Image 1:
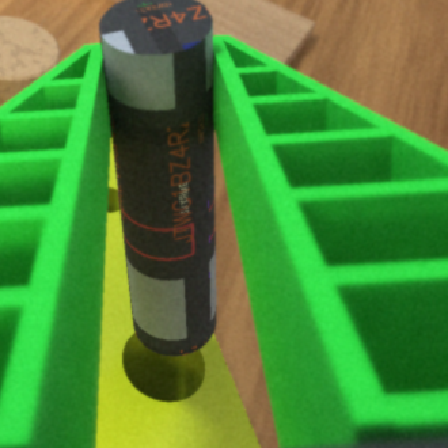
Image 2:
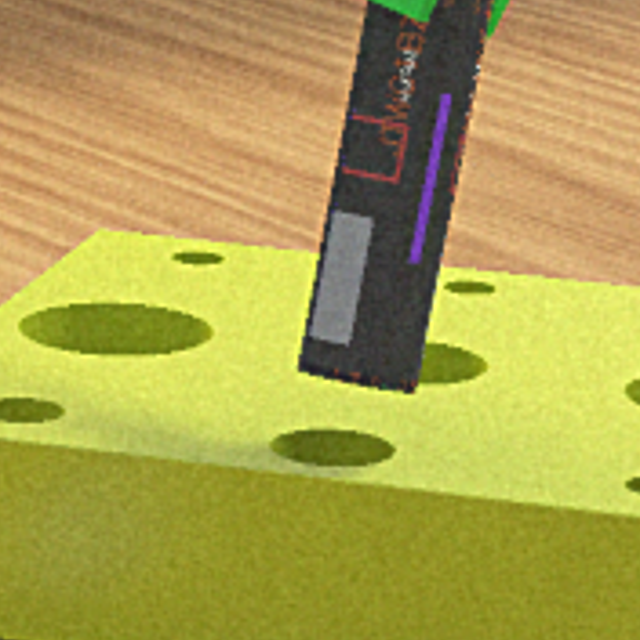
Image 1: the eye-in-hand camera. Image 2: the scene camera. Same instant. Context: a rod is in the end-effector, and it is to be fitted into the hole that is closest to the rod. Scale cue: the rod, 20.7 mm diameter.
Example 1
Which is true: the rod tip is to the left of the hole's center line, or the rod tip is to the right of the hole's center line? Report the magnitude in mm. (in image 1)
1.3 mm left
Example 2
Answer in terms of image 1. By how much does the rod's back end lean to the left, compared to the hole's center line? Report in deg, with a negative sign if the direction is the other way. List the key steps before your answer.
Leading end at (174, 319)
50 mm back along its center line: (165, 172)
If it were straight, that would be at (228, 177)
The difference has a component of 60.2 px to the left
At about 4.78 px/mm, that's 60.2 / 4.78 = 12.6 mm
Its back end leans asin(12.6 / 50) = 15° that way, so its leading end points to the right
Final answer: 15
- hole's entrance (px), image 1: (163, 362)
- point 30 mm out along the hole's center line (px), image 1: (192, 288)
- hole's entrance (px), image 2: (332, 447)
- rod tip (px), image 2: (356, 381)
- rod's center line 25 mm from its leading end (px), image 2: (384, 236)
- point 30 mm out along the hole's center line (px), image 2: (341, 278)
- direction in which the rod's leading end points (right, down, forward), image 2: [-0.19, 0.97, 0.13]
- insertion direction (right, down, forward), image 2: [-0.04, 0.93, 0.35]
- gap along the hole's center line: 12.6 mm
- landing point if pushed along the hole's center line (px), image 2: (352, 452)
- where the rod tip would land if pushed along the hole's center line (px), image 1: (163, 348)
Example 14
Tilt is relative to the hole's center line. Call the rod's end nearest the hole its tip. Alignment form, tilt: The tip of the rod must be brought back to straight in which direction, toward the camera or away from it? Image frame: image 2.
The tip must be brought back 13° away from the camera.
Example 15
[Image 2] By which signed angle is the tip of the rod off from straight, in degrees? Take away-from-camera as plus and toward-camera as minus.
-13°
